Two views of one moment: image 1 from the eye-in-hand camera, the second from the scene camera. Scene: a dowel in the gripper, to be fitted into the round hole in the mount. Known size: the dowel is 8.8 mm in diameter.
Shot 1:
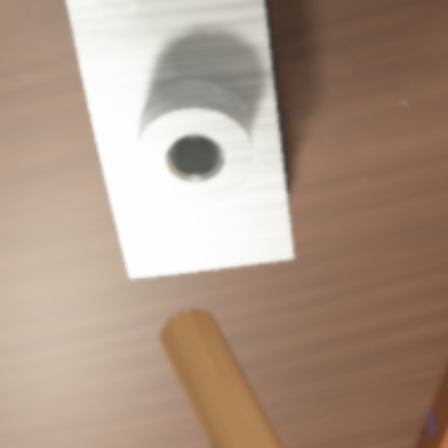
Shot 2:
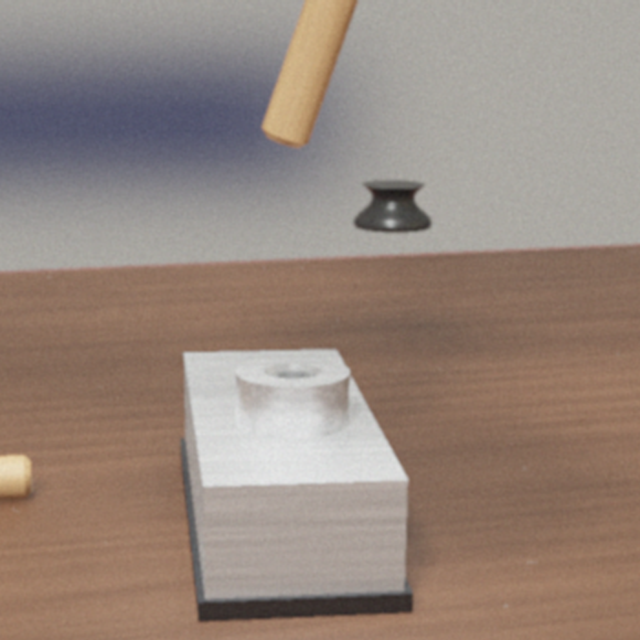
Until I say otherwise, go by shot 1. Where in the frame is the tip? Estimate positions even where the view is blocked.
(185, 325)

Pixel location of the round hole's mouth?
(194, 159)

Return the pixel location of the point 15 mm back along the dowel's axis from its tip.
(221, 398)

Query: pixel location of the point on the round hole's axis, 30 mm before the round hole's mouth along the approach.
(196, 267)

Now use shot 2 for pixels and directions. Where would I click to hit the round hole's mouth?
(292, 371)

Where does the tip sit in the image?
(283, 141)

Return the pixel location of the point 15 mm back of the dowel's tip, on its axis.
(310, 61)

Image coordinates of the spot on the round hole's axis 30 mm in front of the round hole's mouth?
(293, 213)

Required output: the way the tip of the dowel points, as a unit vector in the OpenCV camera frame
[-0.33, 0.88, 0.33]

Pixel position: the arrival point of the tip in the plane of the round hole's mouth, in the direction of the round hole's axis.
(282, 371)

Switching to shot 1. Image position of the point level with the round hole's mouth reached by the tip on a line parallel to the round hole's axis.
(184, 159)

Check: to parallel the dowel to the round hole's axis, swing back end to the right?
no

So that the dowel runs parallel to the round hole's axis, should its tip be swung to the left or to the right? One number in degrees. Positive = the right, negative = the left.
+19.2

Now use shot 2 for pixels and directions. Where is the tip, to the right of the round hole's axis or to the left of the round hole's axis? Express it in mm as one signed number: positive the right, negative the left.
-2

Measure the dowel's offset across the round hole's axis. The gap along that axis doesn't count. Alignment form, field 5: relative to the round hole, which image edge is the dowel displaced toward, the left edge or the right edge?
Left edge
